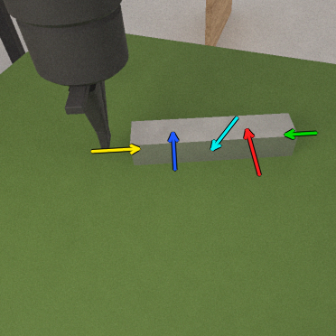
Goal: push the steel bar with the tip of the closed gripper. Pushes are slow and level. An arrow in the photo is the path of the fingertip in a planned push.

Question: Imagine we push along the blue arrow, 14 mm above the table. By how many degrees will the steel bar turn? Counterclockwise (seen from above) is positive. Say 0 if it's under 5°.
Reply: -24
